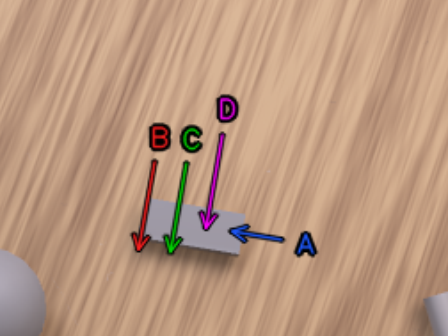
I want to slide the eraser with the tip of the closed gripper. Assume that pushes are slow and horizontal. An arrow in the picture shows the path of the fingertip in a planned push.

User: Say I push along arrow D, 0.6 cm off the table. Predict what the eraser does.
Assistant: It slides, and turns clockwise by about 30° (seen from above).
